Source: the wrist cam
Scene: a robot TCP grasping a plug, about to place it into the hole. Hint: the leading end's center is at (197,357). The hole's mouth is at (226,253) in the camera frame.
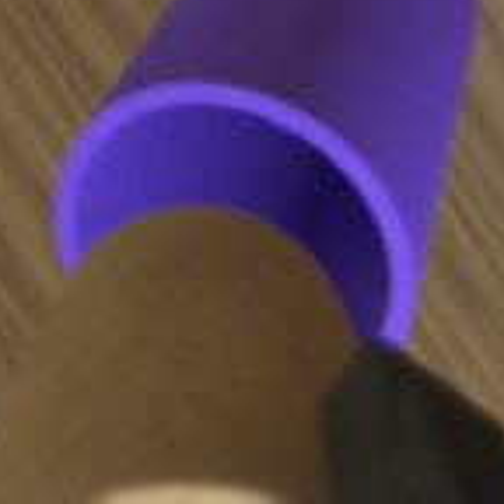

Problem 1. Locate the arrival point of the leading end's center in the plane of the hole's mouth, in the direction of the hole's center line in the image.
(242,250)
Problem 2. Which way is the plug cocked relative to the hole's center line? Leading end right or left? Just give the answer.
left
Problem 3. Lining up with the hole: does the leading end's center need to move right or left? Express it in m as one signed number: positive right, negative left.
-0.0012
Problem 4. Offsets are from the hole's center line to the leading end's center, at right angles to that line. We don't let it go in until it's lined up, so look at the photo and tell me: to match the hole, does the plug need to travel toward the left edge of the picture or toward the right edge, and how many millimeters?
Toward the left edge, 1.2 mm
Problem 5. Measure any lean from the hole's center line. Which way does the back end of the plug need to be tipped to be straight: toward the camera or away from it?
The back end needs to be tipped away from the camera.
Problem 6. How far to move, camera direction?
1.1 mm away from the camera.
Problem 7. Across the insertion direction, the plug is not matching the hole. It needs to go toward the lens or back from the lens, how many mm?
Back from the lens, 1.1 mm.
